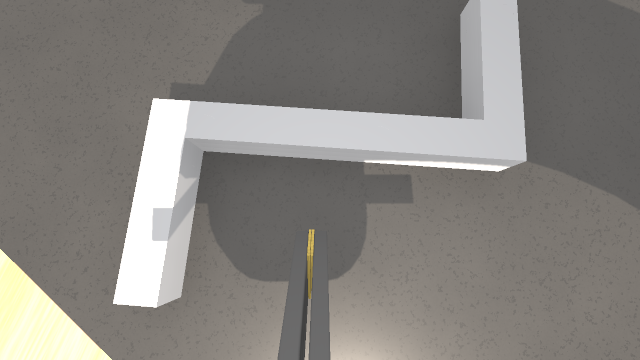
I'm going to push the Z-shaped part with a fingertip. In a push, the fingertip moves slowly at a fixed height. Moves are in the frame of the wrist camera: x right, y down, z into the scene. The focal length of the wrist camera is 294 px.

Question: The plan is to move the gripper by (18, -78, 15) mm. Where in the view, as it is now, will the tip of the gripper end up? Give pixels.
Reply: (353, 66)

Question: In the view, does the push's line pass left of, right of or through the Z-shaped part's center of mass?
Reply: Through it

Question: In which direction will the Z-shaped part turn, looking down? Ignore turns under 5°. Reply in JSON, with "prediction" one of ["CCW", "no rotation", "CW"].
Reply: {"prediction": "no rotation"}
